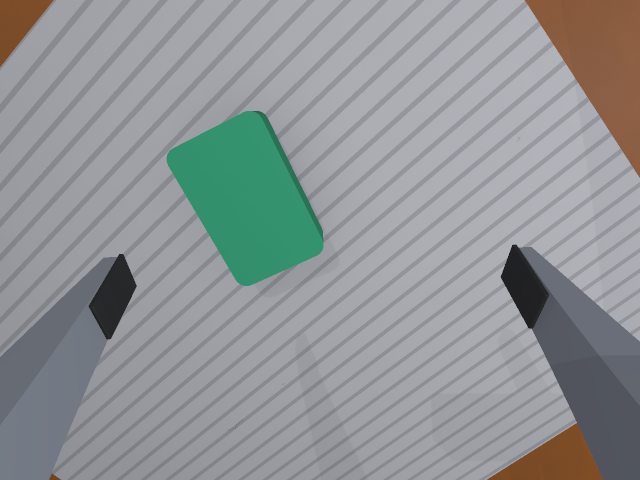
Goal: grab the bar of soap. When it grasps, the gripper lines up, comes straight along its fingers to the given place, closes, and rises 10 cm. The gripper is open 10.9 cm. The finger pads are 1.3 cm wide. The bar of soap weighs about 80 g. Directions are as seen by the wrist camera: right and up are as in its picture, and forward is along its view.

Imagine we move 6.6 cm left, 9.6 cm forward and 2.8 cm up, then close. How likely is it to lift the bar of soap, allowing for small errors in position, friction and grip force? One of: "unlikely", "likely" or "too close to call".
unlikely

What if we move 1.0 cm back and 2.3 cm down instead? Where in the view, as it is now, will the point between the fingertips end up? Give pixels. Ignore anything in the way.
(318, 353)

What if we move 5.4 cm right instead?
(503, 265)

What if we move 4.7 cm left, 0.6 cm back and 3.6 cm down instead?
(149, 398)

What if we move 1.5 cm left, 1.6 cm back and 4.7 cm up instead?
(256, 79)

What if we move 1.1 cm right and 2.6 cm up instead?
(356, 174)

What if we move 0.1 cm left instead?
(316, 265)

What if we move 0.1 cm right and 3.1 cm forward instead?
(320, 260)

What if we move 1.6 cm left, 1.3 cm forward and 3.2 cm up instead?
(270, 165)
